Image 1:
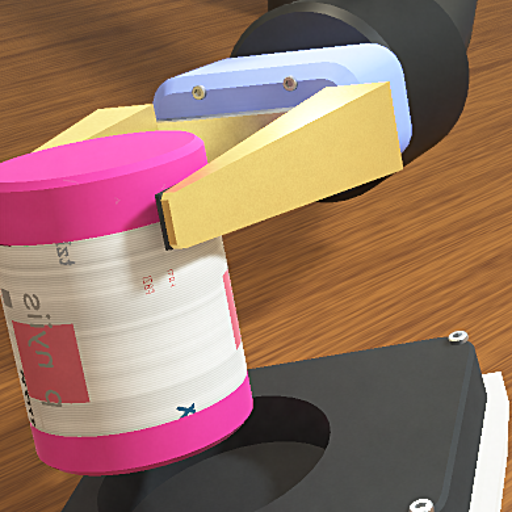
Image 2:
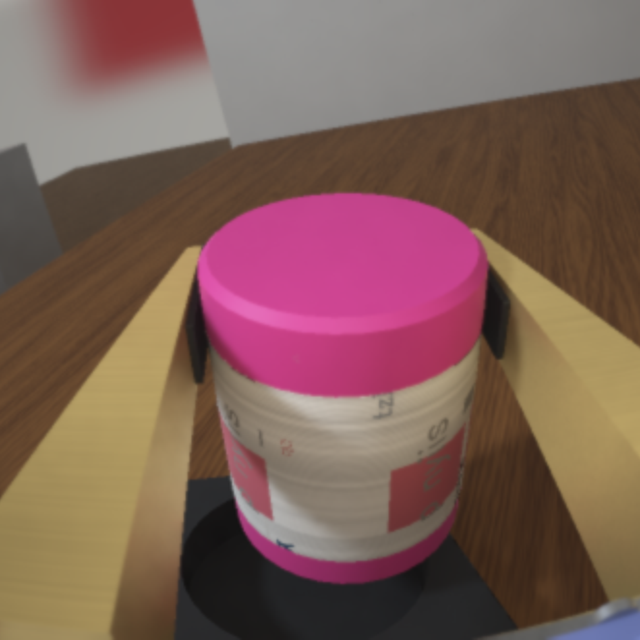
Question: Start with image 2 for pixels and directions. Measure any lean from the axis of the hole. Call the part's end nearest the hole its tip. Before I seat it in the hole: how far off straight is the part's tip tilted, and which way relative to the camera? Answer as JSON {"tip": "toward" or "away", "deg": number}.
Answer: {"tip": "away", "deg": 10}

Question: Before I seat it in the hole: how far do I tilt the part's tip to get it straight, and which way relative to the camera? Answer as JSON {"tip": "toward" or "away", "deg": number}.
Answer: {"tip": "toward", "deg": 10}

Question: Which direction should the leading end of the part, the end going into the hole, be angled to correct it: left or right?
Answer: left

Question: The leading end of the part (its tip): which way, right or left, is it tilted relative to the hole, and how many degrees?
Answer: Right, 2°

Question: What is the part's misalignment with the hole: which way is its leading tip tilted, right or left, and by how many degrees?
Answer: Right, 2 degrees

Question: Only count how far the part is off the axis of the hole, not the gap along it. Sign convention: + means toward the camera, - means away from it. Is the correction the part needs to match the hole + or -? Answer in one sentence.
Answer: The correction is +.

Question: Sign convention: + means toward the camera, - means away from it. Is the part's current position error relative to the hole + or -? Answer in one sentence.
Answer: The error is -.

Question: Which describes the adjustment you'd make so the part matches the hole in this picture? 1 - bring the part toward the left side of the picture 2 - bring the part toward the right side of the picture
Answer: 1

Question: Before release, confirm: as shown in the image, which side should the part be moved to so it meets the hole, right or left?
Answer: Left
